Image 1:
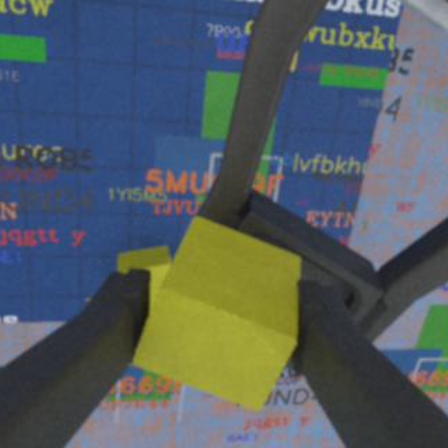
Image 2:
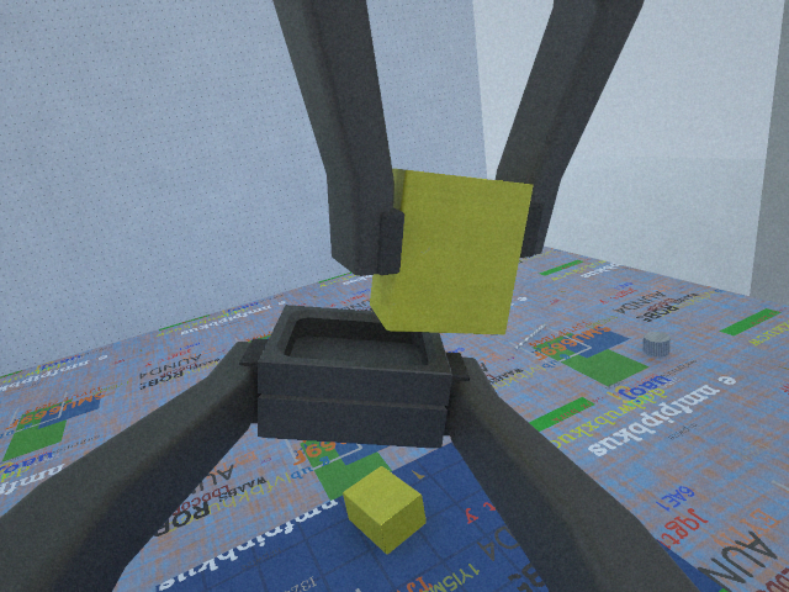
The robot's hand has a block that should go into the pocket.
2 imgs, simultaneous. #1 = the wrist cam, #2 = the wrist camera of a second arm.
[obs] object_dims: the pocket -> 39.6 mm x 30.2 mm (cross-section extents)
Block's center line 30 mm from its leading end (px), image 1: [218, 329]
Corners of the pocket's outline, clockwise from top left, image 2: [298, 310], [421, 319], [431, 363], [281, 353]
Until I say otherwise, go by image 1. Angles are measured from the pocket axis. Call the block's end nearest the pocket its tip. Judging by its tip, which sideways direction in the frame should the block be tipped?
Left
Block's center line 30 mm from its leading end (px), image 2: [450, 210]
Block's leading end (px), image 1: [234, 269]
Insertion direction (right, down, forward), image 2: [-0.08, 0.94, 0.34]
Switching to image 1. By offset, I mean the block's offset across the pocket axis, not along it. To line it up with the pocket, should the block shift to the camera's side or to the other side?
the other side
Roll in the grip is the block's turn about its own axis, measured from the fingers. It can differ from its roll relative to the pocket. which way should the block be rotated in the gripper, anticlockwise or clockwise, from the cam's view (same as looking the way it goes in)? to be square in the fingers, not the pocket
anticlockwise
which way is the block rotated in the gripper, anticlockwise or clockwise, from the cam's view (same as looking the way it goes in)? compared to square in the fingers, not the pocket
clockwise
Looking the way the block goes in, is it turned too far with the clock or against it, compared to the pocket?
Against it
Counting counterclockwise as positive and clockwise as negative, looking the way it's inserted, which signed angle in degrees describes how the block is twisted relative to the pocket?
11°
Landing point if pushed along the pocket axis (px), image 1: [236, 256]
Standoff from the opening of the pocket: 0.9 cm
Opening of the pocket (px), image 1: [282, 301]
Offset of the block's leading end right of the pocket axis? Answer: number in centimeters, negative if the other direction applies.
-1.5
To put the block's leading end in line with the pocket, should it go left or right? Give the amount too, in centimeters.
Right, 1.5 cm
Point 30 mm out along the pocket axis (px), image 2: [366, 234]
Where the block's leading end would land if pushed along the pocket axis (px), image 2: [430, 347]
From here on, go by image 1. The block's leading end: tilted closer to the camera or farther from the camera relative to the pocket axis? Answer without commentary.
Closer
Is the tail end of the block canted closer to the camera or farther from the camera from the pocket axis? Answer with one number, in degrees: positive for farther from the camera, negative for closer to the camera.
3
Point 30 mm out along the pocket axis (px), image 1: [284, 358]
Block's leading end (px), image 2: [434, 318]
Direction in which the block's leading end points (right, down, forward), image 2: [-0.11, 0.96, 0.26]
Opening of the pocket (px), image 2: [358, 334]
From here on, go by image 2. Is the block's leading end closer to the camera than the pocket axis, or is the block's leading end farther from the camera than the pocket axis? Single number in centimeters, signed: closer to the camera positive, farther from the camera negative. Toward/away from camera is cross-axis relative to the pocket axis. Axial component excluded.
0.4
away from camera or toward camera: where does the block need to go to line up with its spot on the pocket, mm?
away from camera, 4 mm
